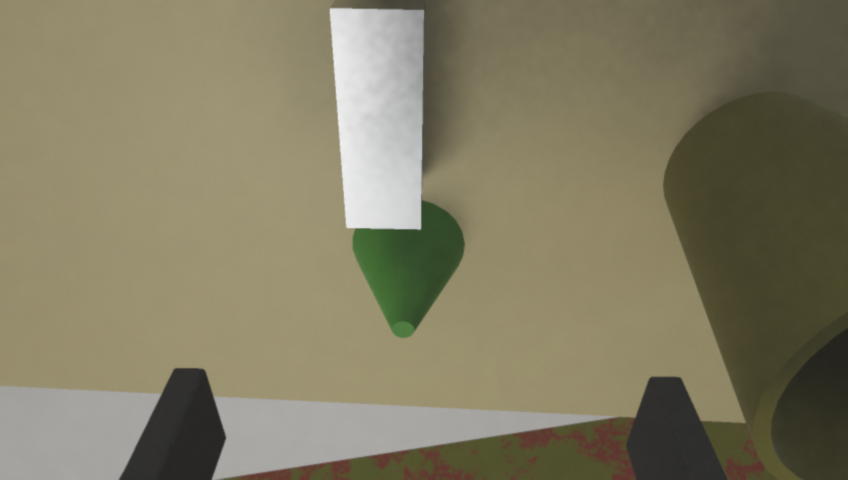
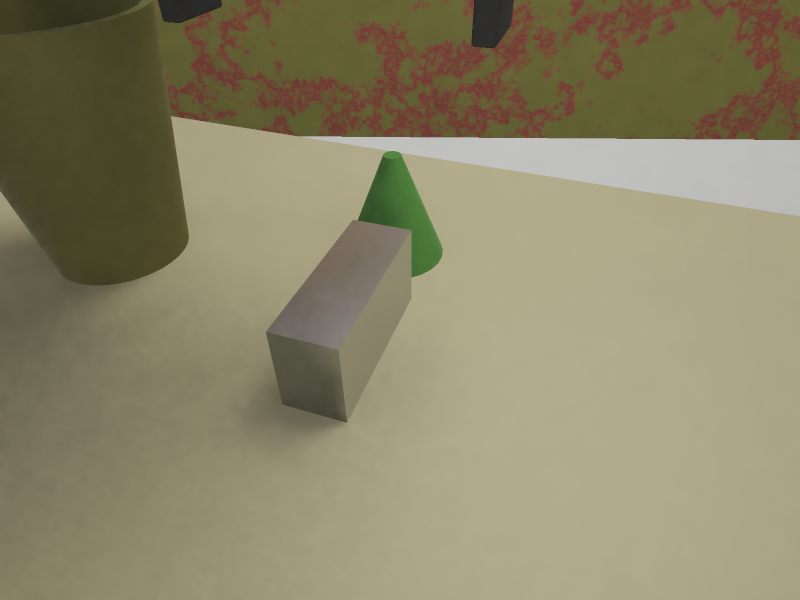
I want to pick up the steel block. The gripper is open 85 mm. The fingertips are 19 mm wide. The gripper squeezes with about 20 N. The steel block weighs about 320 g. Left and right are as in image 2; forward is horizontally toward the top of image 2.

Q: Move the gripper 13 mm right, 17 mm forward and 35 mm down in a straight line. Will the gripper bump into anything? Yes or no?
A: No
